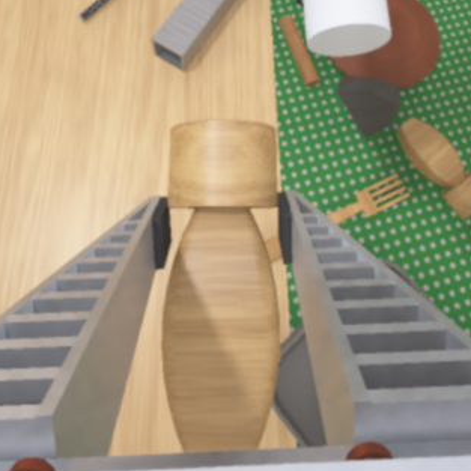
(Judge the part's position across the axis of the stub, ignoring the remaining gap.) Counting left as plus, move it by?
-38.0 mm
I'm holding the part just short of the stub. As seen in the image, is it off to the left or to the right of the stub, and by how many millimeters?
To the left, 38.0 mm
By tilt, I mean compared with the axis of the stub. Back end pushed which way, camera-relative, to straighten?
Toward the camera.
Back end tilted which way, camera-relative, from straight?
Away from the camera.
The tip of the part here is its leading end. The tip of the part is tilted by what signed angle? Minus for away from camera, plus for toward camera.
+2°
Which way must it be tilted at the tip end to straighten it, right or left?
left
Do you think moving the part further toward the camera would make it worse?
Yes
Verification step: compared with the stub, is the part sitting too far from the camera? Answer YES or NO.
NO
